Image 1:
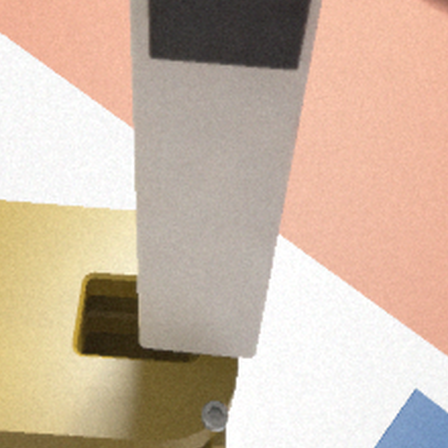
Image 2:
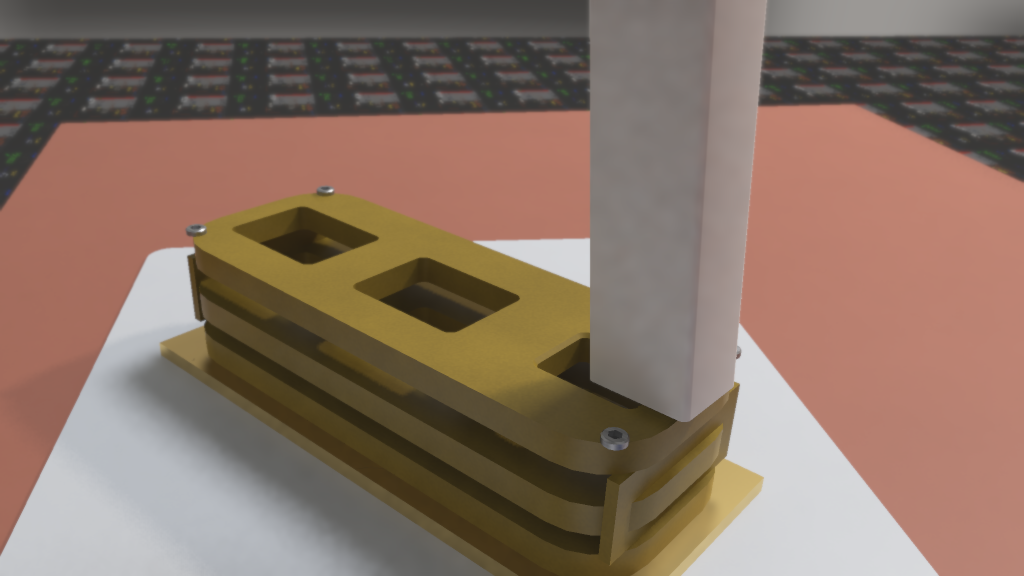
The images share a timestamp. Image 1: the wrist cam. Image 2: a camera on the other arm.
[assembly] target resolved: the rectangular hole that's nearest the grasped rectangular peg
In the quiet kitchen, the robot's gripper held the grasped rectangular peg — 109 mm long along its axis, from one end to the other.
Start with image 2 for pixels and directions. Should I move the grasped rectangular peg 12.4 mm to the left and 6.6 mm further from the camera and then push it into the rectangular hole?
No. Swing the grasped rectangular peg's top 5° to the right, pivoting on its tip. Twist it 4° anticlockwise, as seen from its top. Then make that move, and push it straight in.
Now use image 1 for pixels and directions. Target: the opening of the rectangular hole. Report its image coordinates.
(138, 315)
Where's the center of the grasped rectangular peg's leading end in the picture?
(200, 312)
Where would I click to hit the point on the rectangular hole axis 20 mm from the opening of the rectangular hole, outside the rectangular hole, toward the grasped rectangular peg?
(143, 261)
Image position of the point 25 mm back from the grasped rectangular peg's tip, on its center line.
(205, 248)
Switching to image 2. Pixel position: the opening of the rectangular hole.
(606, 367)
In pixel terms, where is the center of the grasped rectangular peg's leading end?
(660, 381)
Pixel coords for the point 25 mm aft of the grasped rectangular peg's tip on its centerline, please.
(665, 279)
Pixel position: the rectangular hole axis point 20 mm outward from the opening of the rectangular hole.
(614, 289)
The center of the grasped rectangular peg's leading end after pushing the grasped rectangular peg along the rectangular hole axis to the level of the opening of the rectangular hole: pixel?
(659, 390)
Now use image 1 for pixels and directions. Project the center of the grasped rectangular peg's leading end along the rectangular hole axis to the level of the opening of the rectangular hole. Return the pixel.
(199, 318)
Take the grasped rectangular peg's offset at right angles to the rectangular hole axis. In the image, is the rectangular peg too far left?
No
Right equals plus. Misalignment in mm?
14.0 mm
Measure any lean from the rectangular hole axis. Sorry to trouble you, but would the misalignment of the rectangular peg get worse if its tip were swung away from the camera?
Yes
